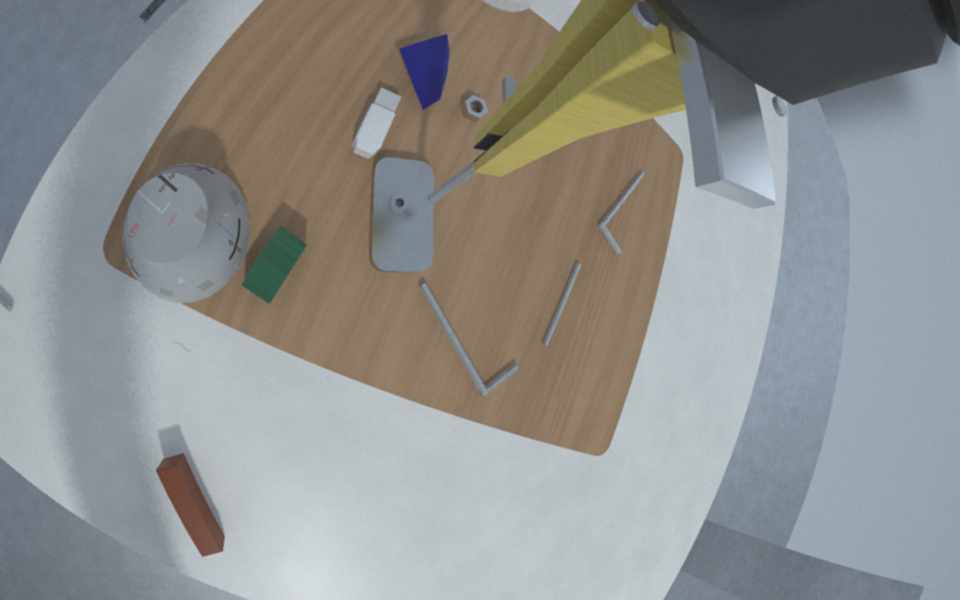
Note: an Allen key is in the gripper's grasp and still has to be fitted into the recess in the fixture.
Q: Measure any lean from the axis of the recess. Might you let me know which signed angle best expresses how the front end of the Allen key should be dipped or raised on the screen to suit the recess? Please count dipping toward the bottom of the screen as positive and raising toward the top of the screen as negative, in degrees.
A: -2.8°
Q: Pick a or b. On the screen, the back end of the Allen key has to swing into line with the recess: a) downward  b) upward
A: a
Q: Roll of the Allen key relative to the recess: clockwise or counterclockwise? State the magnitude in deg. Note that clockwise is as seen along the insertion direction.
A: clockwise, 1.5°
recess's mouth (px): [399, 202]
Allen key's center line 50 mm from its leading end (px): [470, 170]
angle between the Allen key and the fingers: 6.4°
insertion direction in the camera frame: [-0.47, 0.00, 0.88]
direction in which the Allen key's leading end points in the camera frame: [-0.47, 0.05, 0.88]
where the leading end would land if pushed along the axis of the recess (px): [421, 205]
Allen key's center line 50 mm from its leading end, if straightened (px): [471, 175]
